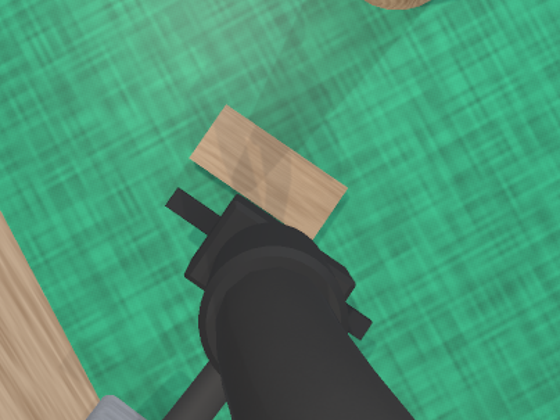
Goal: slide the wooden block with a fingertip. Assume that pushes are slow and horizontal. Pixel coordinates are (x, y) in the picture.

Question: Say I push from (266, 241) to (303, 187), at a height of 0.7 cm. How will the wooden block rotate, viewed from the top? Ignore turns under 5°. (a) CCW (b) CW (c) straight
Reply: a
